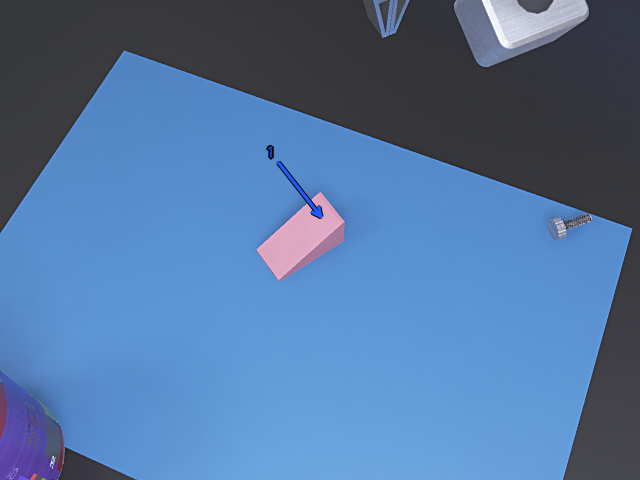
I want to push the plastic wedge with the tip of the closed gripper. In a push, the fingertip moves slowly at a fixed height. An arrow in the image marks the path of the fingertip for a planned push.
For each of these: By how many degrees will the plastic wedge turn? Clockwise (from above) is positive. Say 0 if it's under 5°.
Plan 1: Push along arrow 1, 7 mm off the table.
21
